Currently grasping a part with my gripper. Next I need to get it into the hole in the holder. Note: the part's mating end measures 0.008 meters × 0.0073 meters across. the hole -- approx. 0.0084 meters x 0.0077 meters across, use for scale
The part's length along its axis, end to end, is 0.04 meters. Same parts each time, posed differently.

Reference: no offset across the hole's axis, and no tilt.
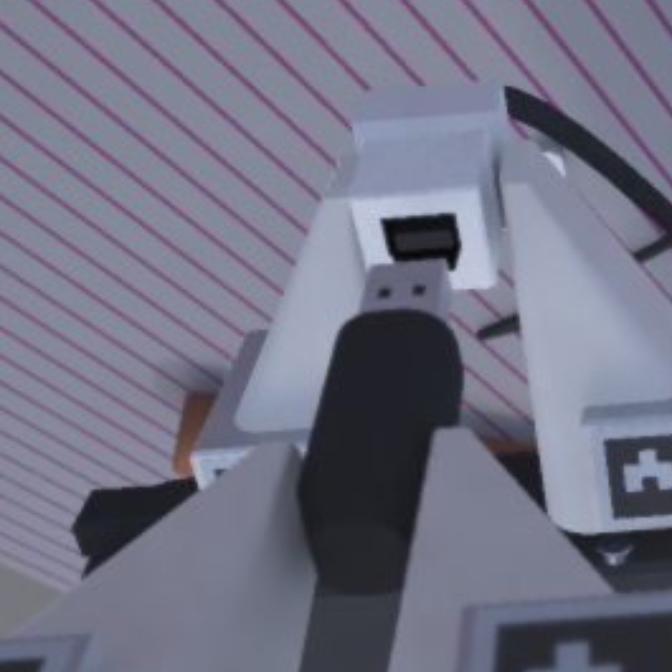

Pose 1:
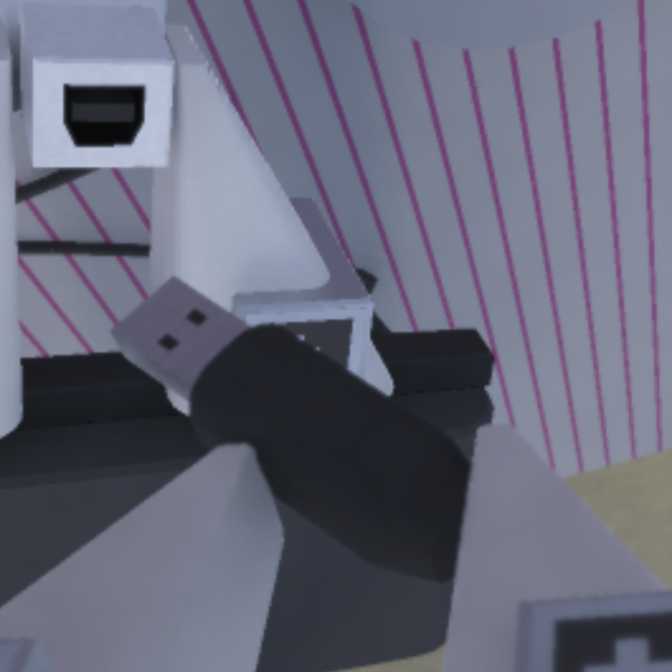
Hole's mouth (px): [104, 116]

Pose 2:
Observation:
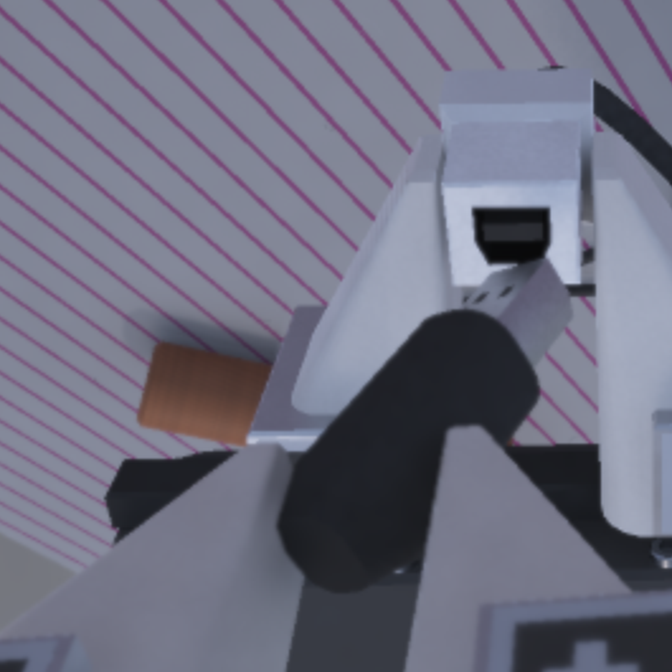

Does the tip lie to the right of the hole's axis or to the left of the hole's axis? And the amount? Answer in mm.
3.1 mm right
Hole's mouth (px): [513, 236]

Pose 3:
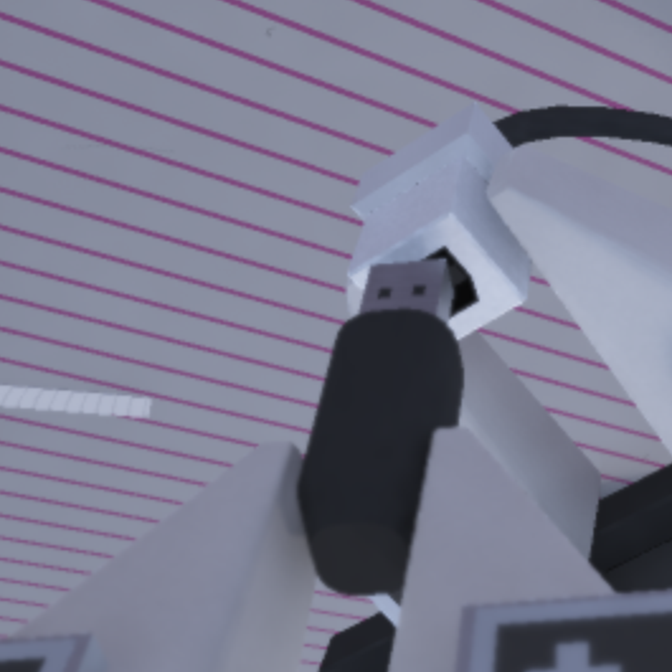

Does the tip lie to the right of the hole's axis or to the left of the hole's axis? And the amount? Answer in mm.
2.3 mm left
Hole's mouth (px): [436, 289]
